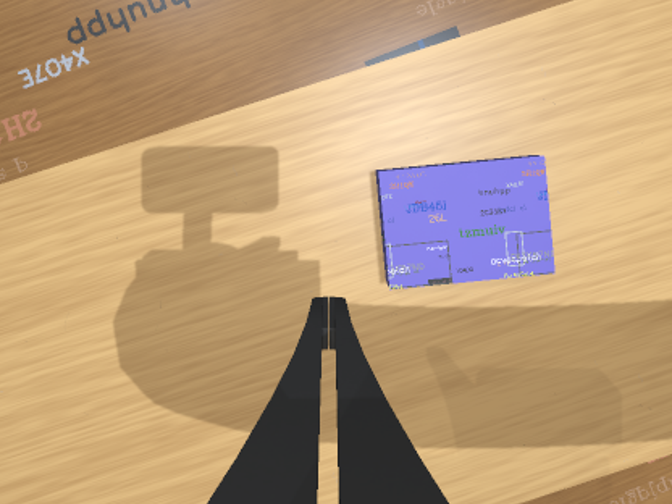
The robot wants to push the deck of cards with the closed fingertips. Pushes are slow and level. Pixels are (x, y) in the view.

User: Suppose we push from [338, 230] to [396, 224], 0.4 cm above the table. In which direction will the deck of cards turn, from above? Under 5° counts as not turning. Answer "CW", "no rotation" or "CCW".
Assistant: no rotation

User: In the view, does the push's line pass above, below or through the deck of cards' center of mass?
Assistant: Through it

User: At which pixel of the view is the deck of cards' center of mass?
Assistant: [462, 220]

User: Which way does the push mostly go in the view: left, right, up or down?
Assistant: right
